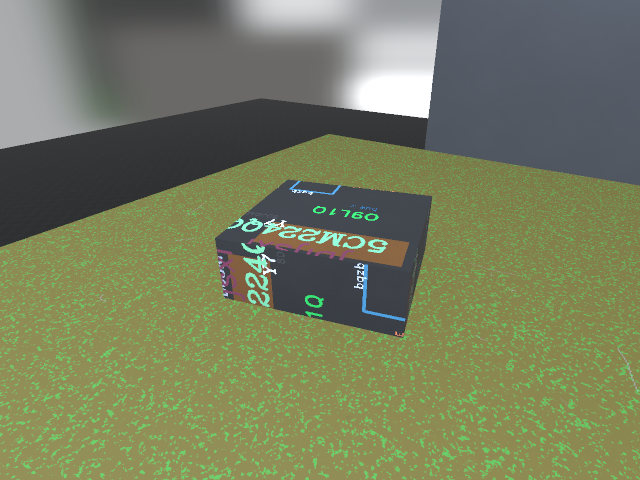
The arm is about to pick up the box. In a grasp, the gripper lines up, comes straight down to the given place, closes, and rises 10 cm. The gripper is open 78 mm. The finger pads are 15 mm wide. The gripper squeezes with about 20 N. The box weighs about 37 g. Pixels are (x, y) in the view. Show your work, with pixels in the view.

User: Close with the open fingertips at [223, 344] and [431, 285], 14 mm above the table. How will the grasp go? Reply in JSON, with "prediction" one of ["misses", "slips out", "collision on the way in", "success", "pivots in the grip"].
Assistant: Way in: clear.
The fingers overlap it by 15 mm from their tips.
They meet a corner or a slope.
That's too steep for friction to hold.
Answer: {"prediction": "slips out"}
